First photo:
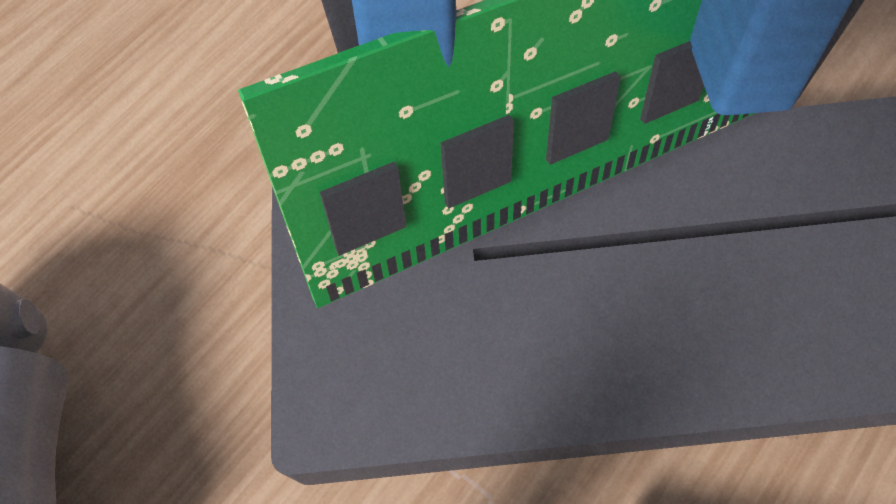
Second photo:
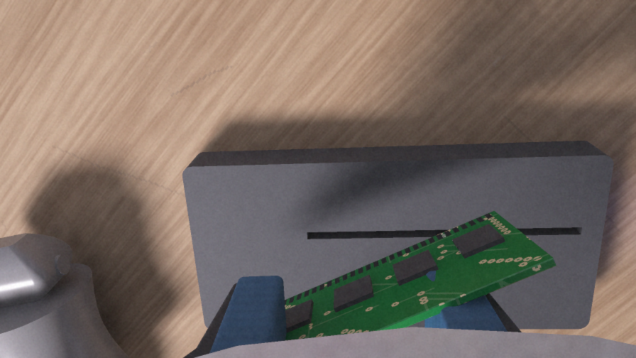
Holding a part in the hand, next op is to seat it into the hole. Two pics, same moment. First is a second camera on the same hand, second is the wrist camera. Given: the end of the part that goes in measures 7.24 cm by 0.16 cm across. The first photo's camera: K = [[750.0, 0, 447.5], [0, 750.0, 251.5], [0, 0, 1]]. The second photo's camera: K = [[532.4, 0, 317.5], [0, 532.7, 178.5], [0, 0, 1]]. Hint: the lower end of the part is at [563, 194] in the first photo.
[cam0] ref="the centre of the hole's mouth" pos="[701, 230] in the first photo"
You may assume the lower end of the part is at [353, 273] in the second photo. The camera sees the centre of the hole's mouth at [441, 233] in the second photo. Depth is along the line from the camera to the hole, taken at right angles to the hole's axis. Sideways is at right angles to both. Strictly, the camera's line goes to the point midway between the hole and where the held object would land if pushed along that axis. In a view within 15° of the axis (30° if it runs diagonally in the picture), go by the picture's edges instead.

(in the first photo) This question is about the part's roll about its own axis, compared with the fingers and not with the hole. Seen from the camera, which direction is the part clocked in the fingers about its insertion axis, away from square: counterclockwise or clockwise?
counterclockwise
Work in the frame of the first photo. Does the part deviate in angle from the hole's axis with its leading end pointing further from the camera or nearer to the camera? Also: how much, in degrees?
10 degrees nearer
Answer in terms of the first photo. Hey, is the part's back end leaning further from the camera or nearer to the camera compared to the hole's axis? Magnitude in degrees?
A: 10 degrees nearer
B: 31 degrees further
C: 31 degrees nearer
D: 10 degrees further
D
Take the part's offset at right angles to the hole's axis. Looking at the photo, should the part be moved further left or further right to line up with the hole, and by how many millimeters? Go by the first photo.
Further right, 20.3 mm
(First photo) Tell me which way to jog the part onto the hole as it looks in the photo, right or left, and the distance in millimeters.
Right, 20.3 millimeters
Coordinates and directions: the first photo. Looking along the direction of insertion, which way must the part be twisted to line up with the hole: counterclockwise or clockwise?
clockwise
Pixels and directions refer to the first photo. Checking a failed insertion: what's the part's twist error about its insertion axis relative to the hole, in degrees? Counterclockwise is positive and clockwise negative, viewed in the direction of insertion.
23°
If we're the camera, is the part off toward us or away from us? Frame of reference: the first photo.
toward us
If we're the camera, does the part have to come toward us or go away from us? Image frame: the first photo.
away from us
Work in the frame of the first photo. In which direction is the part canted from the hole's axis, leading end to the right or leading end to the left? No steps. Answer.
right
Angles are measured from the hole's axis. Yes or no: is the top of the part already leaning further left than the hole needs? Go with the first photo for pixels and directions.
yes
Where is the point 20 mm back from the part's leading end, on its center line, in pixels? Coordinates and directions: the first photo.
[578, 82]
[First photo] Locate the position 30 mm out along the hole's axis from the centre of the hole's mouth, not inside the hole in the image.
[764, 126]
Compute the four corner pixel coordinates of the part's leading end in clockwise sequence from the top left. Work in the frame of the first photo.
[324, 294], [761, 101], [768, 108], [329, 304]
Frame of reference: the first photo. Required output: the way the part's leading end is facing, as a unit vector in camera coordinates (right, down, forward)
[0.04, 0.57, 0.82]
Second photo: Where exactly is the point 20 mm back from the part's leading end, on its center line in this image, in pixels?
[355, 307]
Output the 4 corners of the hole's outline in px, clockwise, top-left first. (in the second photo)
[310, 232], [578, 227], [577, 234], [311, 239]
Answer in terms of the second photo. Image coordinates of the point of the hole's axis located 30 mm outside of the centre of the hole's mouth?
[463, 295]
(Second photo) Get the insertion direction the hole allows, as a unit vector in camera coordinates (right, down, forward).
[0.06, -0.36, 0.93]
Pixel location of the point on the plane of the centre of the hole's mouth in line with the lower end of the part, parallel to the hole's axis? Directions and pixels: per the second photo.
[353, 237]
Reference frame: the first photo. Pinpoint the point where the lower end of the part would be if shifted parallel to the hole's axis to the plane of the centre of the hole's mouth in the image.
[552, 251]
